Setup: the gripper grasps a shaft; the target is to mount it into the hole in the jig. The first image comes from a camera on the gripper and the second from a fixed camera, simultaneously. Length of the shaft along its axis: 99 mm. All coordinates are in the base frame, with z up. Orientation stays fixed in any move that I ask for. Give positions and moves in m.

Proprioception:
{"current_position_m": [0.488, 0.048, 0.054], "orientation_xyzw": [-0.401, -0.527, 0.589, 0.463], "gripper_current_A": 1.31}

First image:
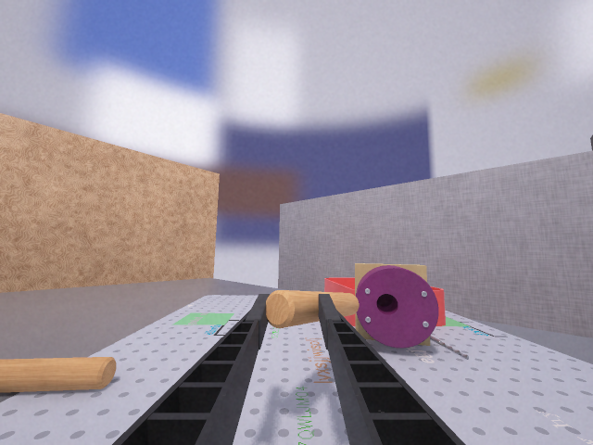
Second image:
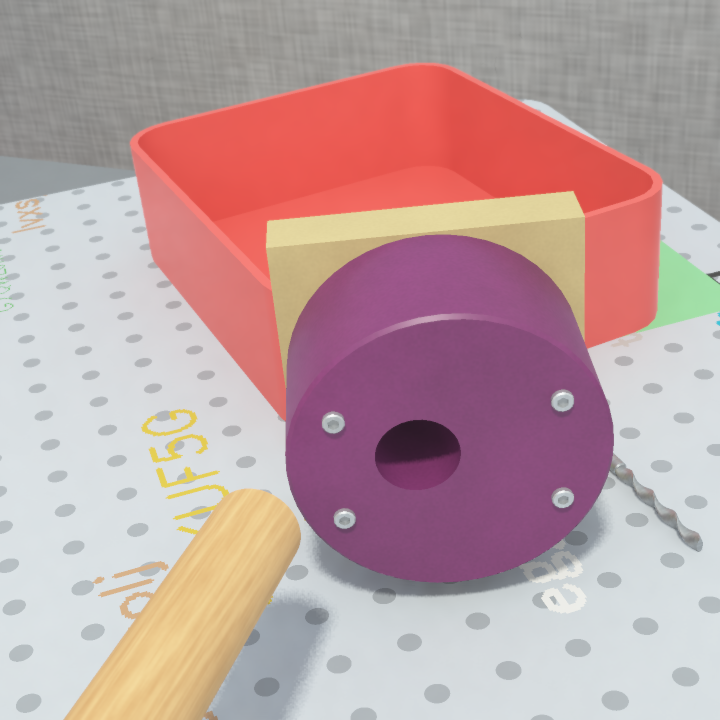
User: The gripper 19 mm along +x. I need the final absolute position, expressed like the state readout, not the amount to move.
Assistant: [0.507, 0.048, 0.054]
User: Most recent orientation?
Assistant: [-0.401, -0.527, 0.589, 0.463]
